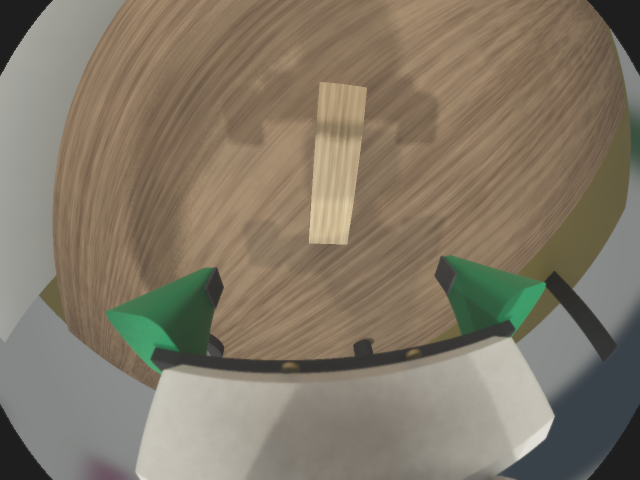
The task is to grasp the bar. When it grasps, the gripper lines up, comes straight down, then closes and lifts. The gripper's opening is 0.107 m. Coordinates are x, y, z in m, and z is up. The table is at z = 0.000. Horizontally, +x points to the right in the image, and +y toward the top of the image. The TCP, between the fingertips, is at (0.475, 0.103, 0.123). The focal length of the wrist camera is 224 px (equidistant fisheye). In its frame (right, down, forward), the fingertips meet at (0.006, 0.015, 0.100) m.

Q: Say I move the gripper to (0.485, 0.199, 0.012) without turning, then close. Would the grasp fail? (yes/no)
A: no

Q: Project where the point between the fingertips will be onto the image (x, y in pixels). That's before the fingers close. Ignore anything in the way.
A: (332, 83)

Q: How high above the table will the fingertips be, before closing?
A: 0.012 m
